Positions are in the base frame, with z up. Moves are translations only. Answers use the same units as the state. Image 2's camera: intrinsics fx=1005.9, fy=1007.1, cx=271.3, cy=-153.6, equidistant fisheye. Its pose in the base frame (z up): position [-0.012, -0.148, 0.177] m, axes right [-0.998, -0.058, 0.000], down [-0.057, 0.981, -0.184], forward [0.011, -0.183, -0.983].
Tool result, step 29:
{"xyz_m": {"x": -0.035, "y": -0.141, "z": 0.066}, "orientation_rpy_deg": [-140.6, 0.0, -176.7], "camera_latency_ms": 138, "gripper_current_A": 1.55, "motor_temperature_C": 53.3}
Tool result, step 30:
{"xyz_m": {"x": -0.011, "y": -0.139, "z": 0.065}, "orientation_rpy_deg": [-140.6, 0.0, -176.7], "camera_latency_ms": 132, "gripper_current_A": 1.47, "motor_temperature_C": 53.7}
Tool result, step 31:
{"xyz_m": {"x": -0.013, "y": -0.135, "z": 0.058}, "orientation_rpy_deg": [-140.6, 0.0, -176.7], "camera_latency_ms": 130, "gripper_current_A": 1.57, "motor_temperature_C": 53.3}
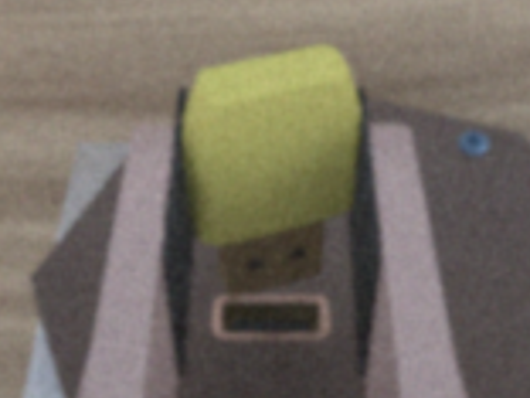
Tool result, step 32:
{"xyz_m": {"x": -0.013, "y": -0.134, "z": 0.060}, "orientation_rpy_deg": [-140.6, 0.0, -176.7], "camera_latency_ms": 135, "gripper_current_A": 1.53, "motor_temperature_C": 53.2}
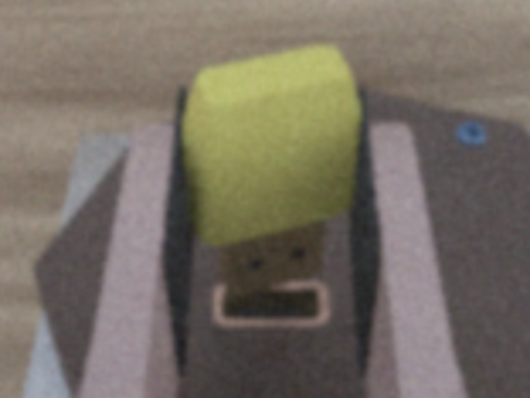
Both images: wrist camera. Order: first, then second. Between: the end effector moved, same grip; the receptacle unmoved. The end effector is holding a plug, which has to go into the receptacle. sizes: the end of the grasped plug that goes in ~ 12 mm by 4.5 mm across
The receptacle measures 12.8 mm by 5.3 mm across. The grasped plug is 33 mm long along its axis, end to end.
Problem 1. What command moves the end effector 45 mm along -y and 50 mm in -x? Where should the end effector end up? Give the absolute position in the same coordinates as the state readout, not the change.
{"x": -0.063, "y": -0.179, "z": 0.060}
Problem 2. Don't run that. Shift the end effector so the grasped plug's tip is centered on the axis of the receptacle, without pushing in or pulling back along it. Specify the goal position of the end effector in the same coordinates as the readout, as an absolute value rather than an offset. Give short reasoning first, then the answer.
Now at {"x": -0.013, "y": -0.134, "z": 0.060}
Move by {"x": 0.000, "y": -0.001, "z": -0.001}
x: -0.013 + 0.000 = -0.013
y: -0.134 - 0.001 = -0.135
z: 0.060 - 0.001 = 0.059
Answer: {"x": -0.013, "y": -0.135, "z": 0.059}
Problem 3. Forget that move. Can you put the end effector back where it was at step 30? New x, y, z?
{"x": -0.011, "y": -0.139, "z": 0.065}
